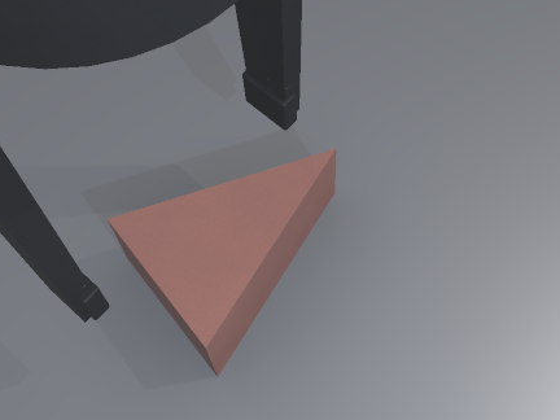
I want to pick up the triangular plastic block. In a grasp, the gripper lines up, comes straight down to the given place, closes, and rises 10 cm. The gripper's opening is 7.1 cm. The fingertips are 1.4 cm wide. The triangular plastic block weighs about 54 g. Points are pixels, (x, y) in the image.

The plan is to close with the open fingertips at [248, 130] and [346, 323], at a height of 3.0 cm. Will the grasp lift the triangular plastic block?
Yes
